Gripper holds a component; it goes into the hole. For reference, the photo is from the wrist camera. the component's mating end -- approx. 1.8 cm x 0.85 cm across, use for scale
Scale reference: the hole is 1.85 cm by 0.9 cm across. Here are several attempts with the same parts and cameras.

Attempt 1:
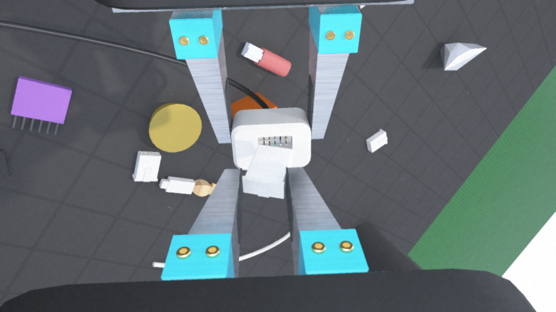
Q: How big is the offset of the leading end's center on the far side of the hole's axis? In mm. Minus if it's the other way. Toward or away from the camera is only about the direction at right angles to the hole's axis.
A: -2

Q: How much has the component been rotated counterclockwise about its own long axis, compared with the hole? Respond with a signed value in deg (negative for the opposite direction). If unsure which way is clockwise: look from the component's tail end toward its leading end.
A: -2

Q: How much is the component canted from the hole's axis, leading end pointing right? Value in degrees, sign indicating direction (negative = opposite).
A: 17

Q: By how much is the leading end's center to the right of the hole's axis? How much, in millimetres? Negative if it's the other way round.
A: 0

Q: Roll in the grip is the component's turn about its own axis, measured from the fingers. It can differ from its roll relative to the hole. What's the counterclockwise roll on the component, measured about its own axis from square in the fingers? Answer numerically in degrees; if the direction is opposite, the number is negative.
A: 2
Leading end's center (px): (275, 152)
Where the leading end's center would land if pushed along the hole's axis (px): (274, 141)
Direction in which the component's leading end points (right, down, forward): [0.22, -0.66, 0.72]
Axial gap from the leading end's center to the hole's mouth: 13 mm

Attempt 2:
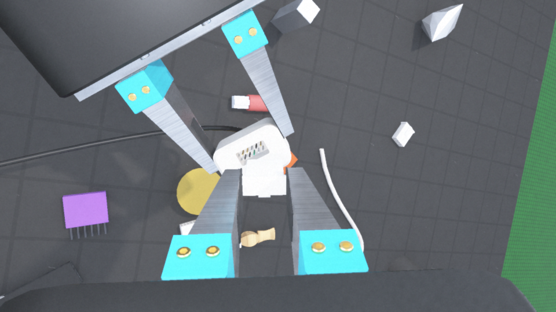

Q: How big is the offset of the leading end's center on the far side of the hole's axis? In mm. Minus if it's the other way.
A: -2

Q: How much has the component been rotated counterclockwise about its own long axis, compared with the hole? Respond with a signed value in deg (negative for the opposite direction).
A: -27

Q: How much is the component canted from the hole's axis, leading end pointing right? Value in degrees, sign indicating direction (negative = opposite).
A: 0

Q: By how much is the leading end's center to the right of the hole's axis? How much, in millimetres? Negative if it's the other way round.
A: 7

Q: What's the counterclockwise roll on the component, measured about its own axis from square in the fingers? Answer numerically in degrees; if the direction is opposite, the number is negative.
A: 0
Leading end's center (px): (264, 167)
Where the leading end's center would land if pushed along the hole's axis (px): (264, 151)
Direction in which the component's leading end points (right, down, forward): [-0.05, -0.32, 0.95]
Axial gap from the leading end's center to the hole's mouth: 27 mm

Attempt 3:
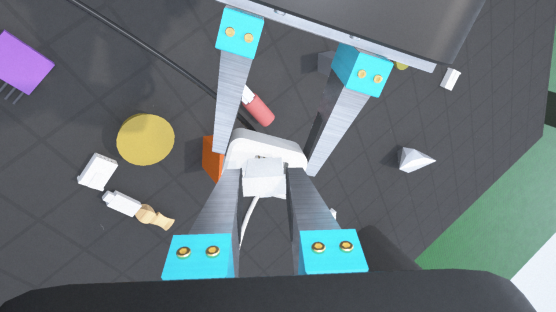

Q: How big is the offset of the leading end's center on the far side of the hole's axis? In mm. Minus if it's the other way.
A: -2

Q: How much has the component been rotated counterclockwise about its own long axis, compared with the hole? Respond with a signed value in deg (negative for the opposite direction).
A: 20

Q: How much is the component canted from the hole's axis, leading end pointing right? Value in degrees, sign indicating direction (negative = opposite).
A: 6

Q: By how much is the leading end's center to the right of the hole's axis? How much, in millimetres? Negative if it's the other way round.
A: -2

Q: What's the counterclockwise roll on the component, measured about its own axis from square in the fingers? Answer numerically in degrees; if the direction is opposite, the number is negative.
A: 3
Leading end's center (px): (265, 165)
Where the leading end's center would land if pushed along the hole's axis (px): (265, 163)
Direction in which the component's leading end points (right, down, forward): [-0.02, -0.35, 0.94]
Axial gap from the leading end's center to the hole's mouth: 3 mm

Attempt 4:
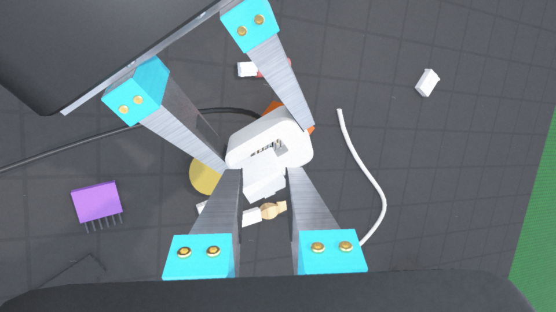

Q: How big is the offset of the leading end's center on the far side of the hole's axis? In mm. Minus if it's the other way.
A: 3

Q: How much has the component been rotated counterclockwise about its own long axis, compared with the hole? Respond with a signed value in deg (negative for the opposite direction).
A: -7

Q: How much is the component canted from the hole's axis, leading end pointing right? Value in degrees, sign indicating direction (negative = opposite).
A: -7

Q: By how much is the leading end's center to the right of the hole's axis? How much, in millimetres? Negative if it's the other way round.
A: -5

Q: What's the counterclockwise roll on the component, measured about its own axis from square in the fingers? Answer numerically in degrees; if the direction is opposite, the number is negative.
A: 25
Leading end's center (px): (259, 160)
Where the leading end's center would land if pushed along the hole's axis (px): (259, 158)
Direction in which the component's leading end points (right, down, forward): [-0.16, -0.47, 0.87]
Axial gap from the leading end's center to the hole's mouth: 3 mm

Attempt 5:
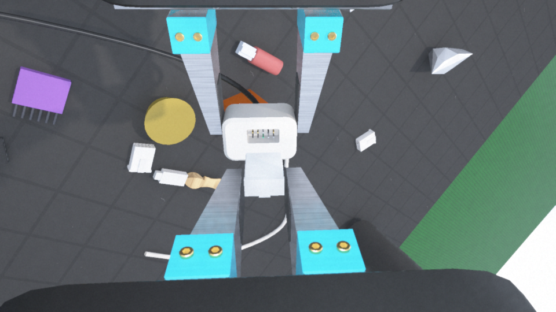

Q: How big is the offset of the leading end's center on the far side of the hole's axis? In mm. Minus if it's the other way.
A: 0

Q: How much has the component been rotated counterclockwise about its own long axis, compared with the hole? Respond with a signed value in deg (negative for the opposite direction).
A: 0

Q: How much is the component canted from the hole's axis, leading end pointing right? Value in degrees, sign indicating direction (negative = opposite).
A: 0

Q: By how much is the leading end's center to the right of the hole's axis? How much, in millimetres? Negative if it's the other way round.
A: 0

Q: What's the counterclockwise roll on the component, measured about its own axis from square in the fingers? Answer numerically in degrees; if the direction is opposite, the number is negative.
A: 0
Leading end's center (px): (263, 159)
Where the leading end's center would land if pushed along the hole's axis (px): (263, 136)
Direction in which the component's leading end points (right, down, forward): [-0.06, -0.50, 0.86]
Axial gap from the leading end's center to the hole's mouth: 26 mm

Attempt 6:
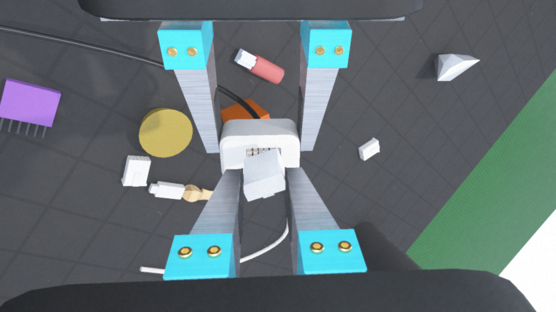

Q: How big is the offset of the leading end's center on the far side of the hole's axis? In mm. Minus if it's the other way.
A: -2

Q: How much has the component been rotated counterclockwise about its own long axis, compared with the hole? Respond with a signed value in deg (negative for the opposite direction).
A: 19

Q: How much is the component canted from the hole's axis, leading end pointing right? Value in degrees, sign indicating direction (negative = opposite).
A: -1

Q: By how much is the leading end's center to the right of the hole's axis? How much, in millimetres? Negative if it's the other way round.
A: 0

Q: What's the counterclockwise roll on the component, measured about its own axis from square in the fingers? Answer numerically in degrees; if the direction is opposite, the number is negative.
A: 19
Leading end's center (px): (263, 159)
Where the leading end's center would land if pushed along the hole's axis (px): (263, 152)
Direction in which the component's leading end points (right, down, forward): [-0.07, -0.50, 0.87]
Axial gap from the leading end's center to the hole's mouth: 8 mm

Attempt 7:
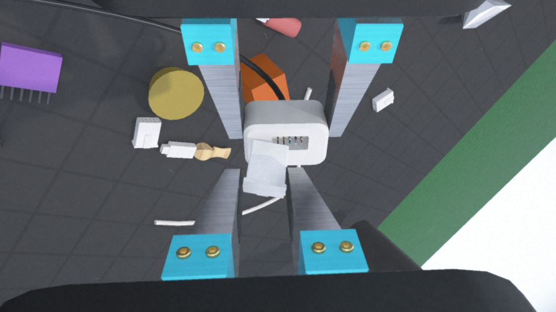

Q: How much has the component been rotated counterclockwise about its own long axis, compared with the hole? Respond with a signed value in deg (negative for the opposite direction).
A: -9

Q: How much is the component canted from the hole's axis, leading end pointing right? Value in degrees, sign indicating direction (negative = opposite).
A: 9

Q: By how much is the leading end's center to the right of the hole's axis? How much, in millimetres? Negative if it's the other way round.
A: -10

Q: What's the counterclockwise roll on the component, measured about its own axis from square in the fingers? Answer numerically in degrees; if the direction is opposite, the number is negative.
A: -8
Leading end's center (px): (269, 147)
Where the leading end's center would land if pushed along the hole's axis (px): (269, 144)
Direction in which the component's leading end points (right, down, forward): [0.08, -0.78, 0.62]
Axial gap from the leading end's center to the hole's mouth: 2 mm

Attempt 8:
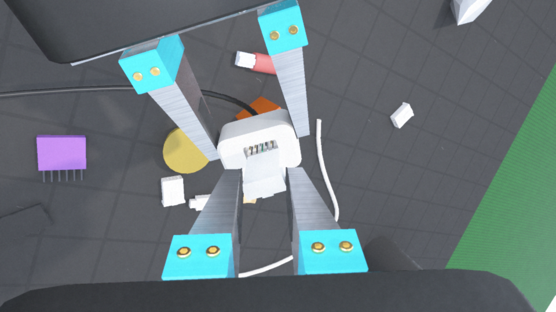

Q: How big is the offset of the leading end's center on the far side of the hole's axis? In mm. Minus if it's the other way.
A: -1

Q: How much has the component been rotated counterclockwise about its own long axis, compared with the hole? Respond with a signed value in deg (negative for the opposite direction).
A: 3

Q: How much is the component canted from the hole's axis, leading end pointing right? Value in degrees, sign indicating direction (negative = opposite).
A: 2

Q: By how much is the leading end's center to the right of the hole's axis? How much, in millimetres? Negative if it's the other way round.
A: 3

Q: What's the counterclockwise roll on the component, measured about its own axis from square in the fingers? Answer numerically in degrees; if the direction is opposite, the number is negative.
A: 19
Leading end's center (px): (266, 158)
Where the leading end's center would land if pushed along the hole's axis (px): (266, 149)
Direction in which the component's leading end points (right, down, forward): [0.01, -0.52, 0.85]
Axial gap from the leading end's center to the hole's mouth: 10 mm
